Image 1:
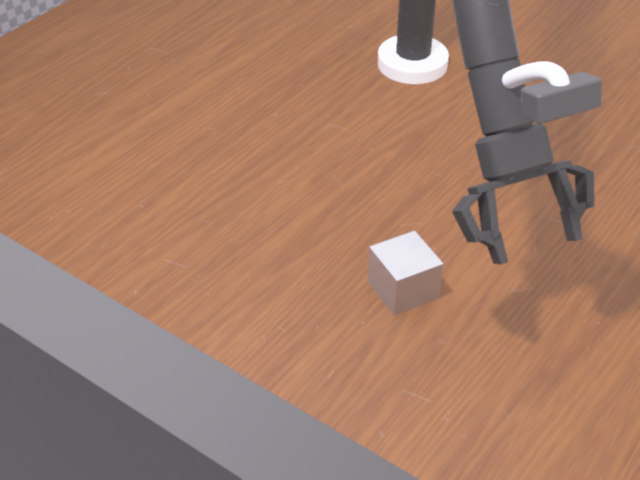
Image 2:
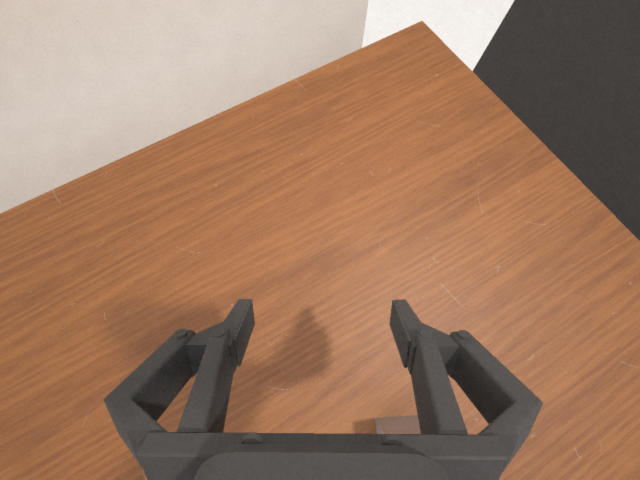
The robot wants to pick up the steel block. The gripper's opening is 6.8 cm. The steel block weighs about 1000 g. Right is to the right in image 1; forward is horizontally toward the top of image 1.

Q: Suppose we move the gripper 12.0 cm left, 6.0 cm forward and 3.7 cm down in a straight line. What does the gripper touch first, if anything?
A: Nothing
